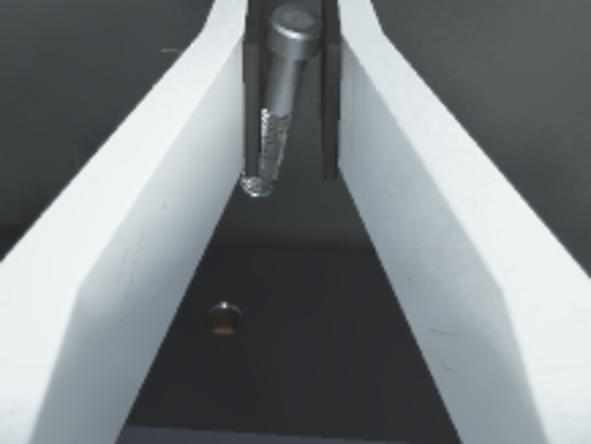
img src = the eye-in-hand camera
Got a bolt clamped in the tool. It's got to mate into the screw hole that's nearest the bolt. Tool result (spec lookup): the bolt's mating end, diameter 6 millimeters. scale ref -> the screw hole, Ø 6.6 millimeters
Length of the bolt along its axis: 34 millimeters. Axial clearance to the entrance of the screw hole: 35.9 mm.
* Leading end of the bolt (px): (257,184)
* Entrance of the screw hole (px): (224,318)
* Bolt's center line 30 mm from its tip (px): (292,42)
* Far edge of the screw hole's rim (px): (224,305)
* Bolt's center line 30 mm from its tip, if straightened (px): (262,29)
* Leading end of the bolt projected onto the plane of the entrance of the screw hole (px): (251,345)

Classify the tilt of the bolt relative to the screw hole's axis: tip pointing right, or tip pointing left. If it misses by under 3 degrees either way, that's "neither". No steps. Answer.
Left

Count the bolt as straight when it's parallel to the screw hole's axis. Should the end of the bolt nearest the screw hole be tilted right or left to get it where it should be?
right

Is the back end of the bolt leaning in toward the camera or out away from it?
toward

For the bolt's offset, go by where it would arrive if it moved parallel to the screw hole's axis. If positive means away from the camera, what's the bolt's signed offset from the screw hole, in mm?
-6 mm
